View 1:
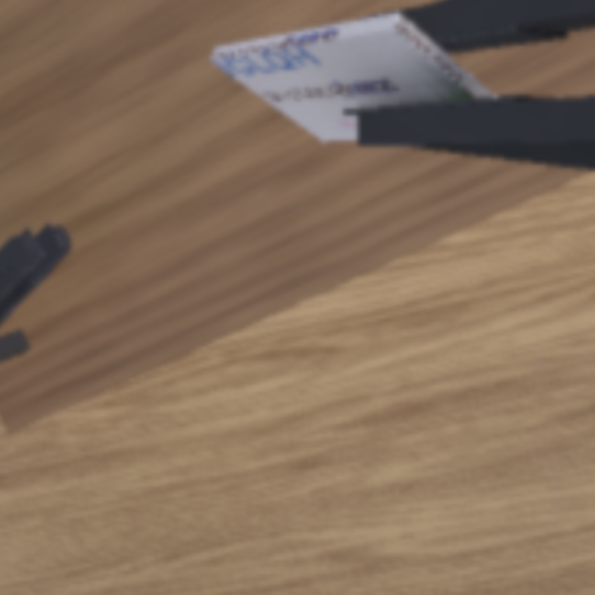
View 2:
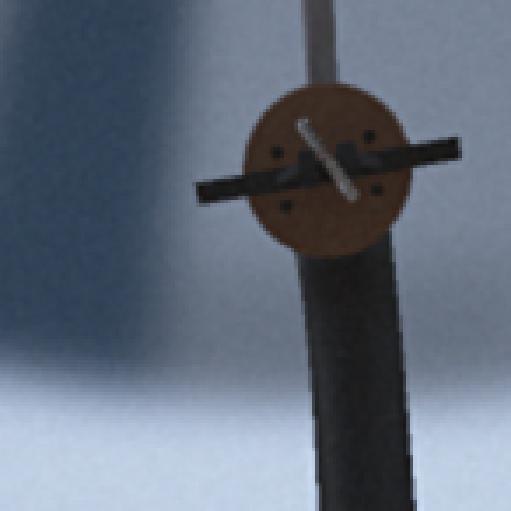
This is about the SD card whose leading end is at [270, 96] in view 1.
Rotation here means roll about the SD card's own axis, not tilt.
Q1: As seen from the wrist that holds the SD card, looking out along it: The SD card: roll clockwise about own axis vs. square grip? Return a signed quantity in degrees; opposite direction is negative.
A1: +27
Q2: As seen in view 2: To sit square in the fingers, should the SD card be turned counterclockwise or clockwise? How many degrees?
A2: Clockwise, 27 degrees
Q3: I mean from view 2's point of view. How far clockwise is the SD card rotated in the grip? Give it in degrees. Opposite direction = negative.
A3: -27
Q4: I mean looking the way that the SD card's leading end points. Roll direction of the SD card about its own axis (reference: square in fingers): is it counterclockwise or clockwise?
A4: Clockwise
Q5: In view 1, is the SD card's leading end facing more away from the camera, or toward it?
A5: Away
